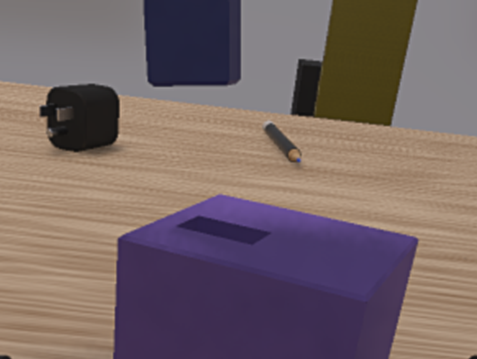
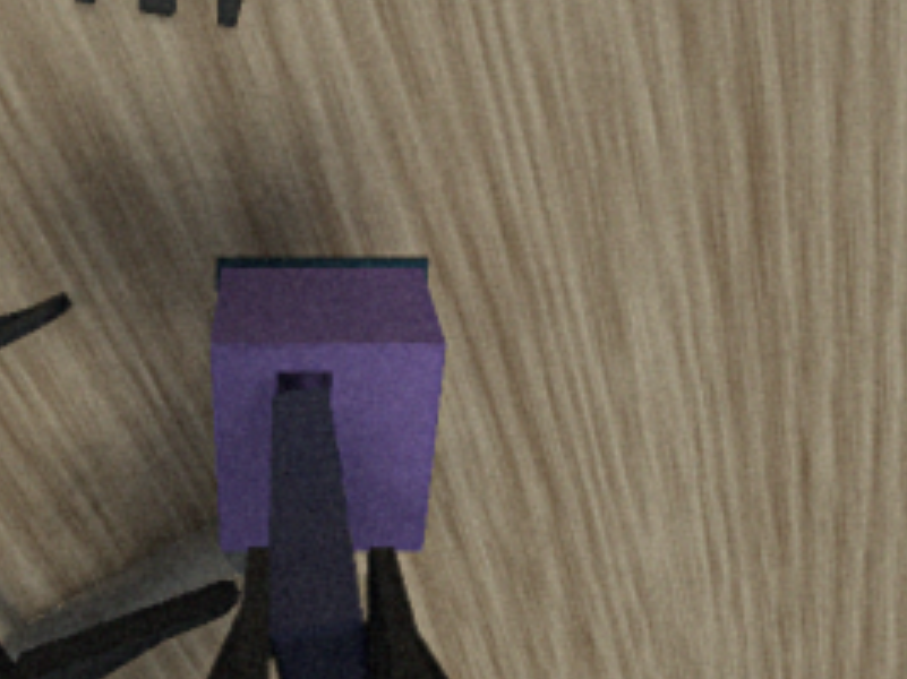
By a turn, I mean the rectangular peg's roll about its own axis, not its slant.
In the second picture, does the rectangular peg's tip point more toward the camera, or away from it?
Away
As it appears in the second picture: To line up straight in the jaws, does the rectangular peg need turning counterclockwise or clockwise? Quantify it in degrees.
11° clockwise
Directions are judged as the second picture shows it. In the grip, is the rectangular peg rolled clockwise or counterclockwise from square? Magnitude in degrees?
11° counterclockwise
